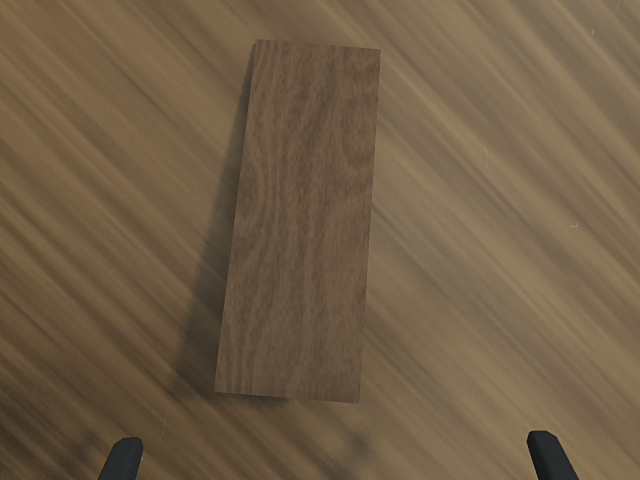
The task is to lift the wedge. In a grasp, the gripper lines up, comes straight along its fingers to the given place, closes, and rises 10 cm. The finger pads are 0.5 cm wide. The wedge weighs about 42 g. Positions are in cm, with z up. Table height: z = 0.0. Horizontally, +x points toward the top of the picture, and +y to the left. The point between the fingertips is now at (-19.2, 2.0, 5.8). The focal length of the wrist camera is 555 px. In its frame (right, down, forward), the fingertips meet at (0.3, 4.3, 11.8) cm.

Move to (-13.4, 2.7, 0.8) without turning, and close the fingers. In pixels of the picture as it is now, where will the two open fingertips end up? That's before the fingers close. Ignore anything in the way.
(164, 164) and (450, 157)

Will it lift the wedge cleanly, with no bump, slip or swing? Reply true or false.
true
